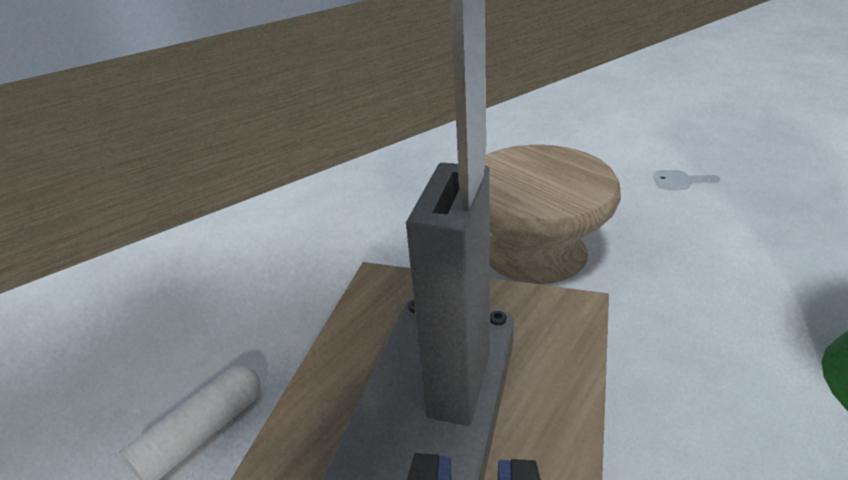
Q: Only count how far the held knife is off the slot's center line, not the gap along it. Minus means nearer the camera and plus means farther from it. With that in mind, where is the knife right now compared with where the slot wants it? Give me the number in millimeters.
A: -1.3 mm

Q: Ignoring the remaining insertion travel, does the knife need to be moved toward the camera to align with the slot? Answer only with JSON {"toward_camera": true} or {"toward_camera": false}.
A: {"toward_camera": false}

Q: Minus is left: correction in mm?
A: -5.6 mm

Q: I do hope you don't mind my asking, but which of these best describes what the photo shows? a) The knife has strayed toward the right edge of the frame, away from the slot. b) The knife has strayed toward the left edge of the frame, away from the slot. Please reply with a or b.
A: a
